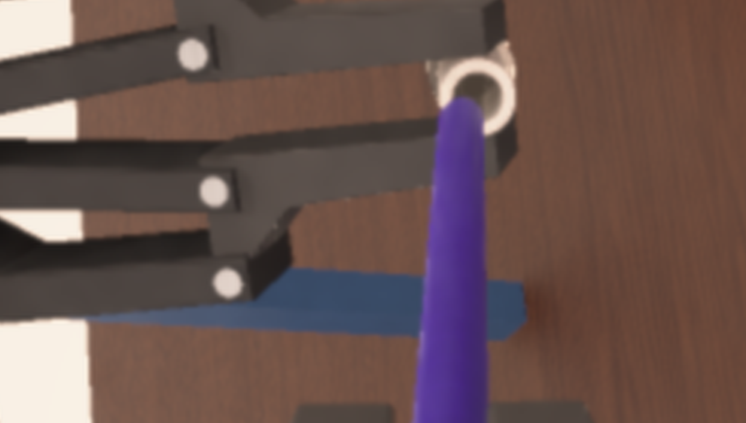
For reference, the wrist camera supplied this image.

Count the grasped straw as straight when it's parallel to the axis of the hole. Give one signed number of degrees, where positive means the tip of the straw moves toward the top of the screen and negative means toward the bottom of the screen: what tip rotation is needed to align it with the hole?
-4
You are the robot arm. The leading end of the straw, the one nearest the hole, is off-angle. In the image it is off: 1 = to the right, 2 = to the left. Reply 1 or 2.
1
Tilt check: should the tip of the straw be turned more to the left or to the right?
left
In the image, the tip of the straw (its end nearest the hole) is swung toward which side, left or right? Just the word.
right
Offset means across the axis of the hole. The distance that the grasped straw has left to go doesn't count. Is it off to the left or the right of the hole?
left
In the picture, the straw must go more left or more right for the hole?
More right
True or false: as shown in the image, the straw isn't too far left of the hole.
False
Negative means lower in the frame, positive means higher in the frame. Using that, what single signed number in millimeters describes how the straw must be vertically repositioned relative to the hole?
+2.3 mm
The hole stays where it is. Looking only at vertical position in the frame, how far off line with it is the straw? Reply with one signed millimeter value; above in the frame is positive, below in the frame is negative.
-2.3 mm
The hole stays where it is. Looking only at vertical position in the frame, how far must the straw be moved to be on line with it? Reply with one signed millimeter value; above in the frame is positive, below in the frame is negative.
+2.3 mm
